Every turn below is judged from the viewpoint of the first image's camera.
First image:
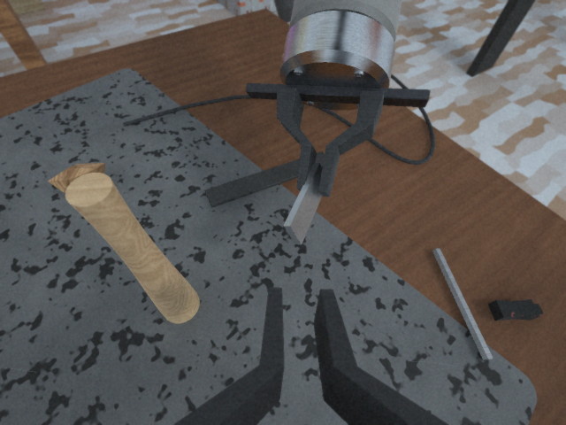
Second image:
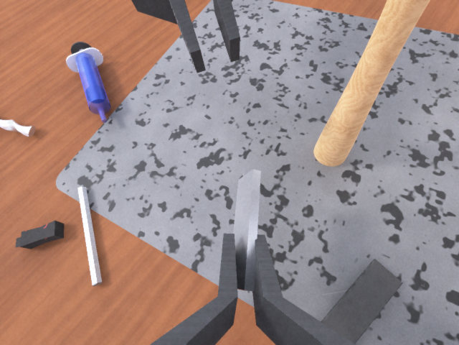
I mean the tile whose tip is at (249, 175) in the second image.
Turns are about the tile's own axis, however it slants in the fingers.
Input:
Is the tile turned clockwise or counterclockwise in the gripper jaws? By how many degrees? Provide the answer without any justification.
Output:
Counterclockwise, 18.5°
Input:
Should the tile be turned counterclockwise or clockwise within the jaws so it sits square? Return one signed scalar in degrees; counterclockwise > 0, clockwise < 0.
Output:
-18.5
